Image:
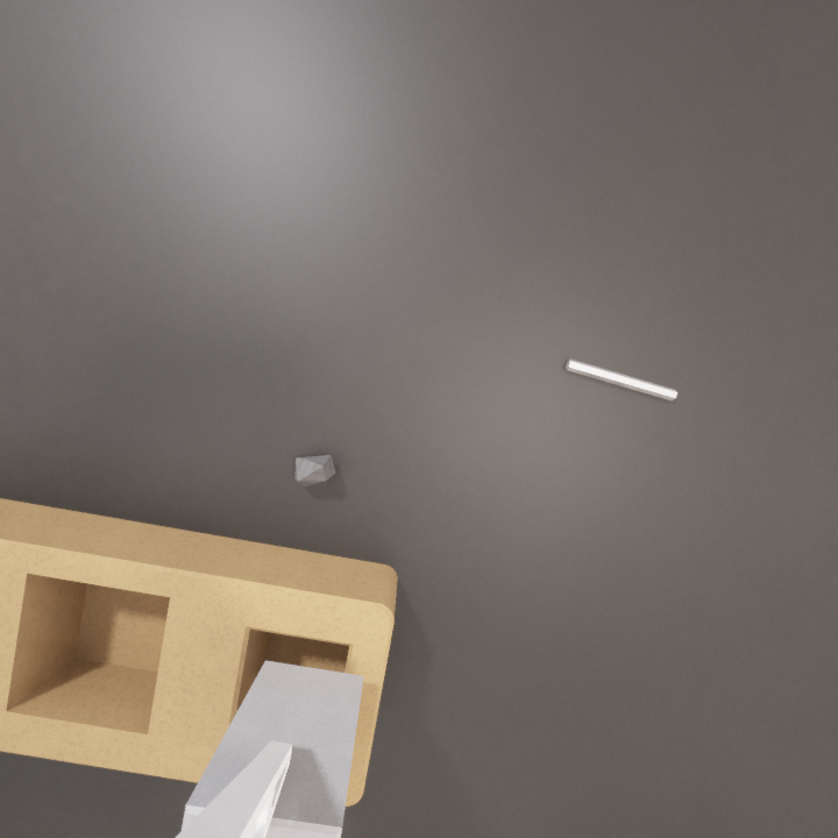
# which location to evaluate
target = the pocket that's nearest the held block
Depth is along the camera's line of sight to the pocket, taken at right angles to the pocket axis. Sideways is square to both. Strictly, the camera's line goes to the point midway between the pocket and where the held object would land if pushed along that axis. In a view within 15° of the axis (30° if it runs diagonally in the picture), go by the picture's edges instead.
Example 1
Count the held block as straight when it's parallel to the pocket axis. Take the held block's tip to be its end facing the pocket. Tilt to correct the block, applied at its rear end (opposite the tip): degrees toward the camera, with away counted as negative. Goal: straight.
-2°
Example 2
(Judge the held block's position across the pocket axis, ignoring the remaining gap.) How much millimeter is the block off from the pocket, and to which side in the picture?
8.0 mm to the right
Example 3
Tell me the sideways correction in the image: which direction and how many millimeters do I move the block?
Left, 8.0 mm
